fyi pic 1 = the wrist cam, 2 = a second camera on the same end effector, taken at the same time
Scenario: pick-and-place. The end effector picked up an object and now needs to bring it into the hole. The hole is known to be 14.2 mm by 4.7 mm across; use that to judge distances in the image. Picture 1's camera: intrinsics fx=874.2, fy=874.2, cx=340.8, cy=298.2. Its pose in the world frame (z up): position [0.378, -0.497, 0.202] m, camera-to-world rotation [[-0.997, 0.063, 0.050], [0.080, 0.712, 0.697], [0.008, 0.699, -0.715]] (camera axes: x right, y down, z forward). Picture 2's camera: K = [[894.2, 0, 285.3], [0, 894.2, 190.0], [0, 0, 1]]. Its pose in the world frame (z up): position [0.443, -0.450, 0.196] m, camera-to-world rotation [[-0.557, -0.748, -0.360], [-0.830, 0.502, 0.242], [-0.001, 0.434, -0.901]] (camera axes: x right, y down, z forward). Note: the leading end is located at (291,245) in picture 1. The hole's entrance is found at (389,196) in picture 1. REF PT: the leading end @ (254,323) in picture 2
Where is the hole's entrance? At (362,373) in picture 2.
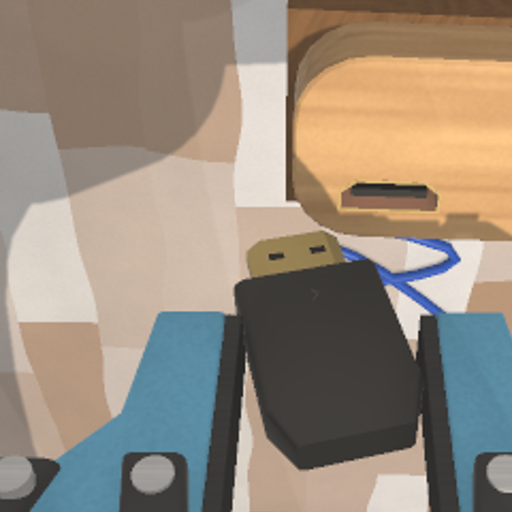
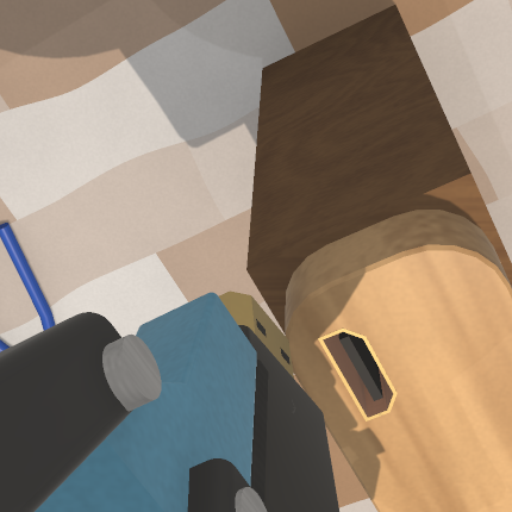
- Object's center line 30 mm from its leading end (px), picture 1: (341,397)
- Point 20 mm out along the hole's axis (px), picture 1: (397,290)
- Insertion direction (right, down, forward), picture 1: [-0.01, -0.70, 0.72]
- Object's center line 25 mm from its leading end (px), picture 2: (272,500)
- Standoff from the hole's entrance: 1.8 mm
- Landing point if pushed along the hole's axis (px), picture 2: (255,315)
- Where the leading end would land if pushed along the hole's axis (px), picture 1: (291,237)
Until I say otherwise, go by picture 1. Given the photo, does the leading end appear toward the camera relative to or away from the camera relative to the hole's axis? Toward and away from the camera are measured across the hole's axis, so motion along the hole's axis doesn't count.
Away
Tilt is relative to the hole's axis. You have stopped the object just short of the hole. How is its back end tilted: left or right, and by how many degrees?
Right, 14°
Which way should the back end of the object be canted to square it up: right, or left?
It should be canted left.
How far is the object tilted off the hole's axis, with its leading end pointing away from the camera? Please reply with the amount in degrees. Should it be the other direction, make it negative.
-1
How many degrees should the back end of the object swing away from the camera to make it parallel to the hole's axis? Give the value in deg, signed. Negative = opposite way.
-1
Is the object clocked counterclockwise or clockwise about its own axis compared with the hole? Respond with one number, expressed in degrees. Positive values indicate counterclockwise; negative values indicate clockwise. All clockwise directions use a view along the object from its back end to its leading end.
2
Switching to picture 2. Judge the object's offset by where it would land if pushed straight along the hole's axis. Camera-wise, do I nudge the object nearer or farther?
farther
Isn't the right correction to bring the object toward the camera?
No
